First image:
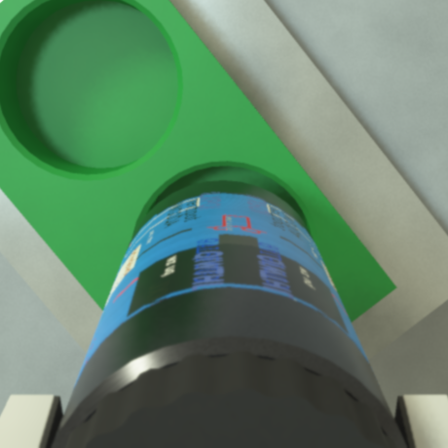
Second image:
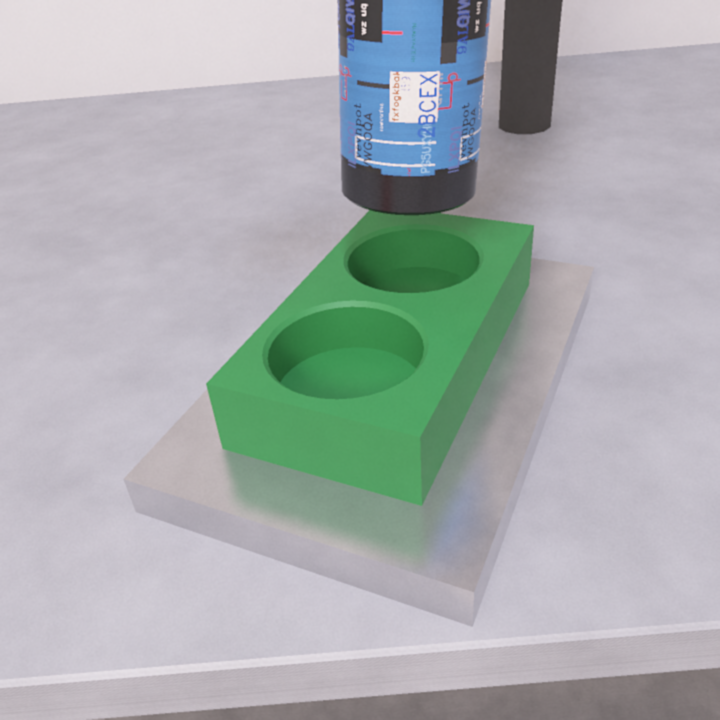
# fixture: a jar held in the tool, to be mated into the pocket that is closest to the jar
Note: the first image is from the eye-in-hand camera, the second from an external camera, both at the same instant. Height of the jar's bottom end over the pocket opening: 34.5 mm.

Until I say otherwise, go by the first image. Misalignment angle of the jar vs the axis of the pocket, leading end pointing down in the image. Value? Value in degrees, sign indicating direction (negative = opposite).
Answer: -5
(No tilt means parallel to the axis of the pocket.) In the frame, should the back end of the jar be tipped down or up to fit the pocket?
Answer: up
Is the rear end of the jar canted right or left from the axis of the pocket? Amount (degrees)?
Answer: 2° right
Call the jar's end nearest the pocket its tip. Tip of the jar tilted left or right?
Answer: Left
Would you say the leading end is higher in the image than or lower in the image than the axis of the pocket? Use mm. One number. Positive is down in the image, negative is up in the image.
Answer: -1.6
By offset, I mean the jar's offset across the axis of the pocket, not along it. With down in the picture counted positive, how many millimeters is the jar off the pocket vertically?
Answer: -1.6 mm
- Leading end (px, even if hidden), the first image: (222, 273)
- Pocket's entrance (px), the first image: (225, 255)
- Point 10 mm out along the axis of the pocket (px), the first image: (224, 261)
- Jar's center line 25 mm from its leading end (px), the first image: (223, 302)
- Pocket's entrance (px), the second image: (412, 256)
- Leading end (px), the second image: (408, 192)
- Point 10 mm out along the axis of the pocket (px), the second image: (412, 238)
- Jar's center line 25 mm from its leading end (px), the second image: (409, 138)
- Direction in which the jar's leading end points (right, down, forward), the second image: [0.01, 0.84, 0.54]
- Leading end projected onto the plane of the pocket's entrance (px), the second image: (410, 256)
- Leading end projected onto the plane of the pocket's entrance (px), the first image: (225, 250)
